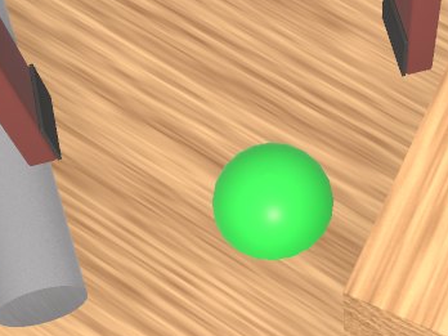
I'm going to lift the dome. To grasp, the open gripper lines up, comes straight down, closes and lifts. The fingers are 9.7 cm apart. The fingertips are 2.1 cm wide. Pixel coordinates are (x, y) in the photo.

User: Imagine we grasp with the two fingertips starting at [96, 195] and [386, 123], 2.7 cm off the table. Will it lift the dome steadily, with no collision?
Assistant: No.
